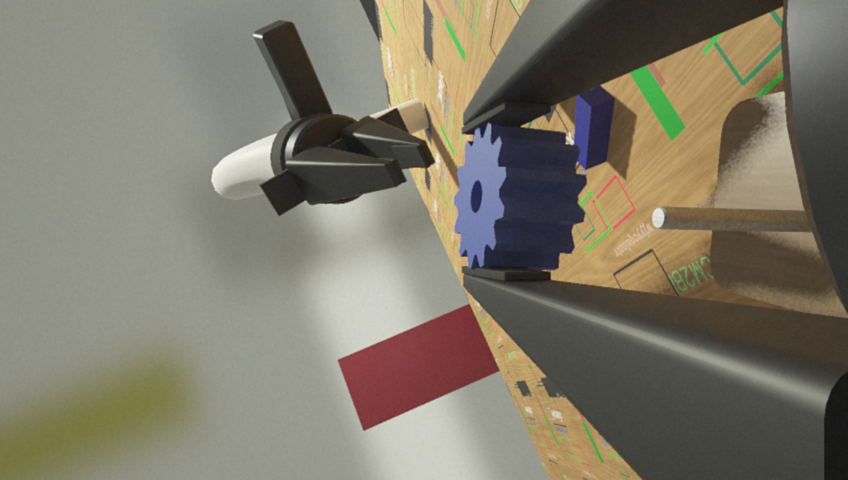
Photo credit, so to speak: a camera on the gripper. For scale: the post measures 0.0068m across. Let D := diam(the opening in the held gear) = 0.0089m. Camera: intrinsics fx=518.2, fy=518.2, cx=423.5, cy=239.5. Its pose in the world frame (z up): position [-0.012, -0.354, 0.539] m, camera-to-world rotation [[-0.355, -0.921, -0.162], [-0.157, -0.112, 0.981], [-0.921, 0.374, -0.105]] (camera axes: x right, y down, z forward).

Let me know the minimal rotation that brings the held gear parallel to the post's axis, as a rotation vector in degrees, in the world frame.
[-5, -3, 2]

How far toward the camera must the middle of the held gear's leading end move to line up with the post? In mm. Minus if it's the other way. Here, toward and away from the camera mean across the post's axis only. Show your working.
Leading end at x=548, y=202, post at x=658, y=217
Gap along the axis ≈ 35.3 mm
Pushed straight on, it lands at x=663, y=205
Its miss has a component of 5.2 px toward the camera
Scale that way ≈ 2.08 px/mm
Offset = 5.2 / 2.08 = 2.5 mm
=> -2.5

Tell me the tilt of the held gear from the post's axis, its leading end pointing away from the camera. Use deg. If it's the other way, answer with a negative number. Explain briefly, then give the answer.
If it were straight, the held gear would be seen about 67° from end-on
It's seen about 62° from end-on
Its rear end leans 67 - 62 = 5° toward the camera, so its leading end points away from the camera
=> 5

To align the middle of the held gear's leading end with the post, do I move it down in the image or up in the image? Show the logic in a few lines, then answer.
Leading end at x=548, y=202, post at x=658, y=217
Gap along the axis ≈ 35.3 mm
Pushed straight on, it lands at x=663, y=205
Its miss has a component of 12.6 px up in the image
Scale that way ≈ 3.43 px/mm
Offset = 12.6 / 3.43 = 3.7 mm
=> Down

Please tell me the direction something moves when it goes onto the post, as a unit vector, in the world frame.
[-0.39, 0.00, -0.92]

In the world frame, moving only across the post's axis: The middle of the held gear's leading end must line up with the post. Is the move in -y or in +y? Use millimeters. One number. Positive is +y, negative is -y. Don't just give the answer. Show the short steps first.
Move down in the image ≈ 3.7 mm, along [-0.92, -0.04, 0.39]
Move away from the camera ≈ 2.5 mm, along [-0.04, 1.00, 0.02]
y: 3.7 × -0.04 + 2.5 × 1.0 = 2.4 mm
=> 2.4
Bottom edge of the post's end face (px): x=657, y=227
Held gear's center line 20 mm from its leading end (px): x=480, y=197
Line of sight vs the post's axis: 57 degrees
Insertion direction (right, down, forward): [0.99, 0.01, 0.16]
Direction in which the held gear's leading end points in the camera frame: [0.97, 0.05, 0.25]
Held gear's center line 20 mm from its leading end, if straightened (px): x=478, y=200
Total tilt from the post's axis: 6 degrees
